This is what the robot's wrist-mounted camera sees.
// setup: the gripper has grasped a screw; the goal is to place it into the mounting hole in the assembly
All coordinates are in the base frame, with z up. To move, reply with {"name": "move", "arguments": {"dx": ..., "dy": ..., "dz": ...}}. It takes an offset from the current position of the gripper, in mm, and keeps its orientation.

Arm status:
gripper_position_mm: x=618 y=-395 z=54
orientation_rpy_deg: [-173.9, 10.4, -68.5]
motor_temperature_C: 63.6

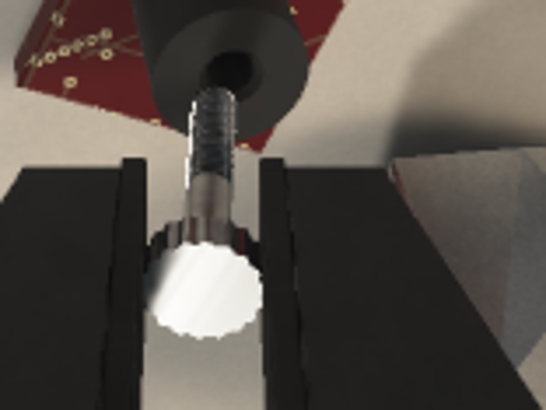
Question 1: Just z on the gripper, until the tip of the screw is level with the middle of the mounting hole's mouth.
{"name": "move", "arguments": {"dx": 0, "dy": 0, "dz": -1}}
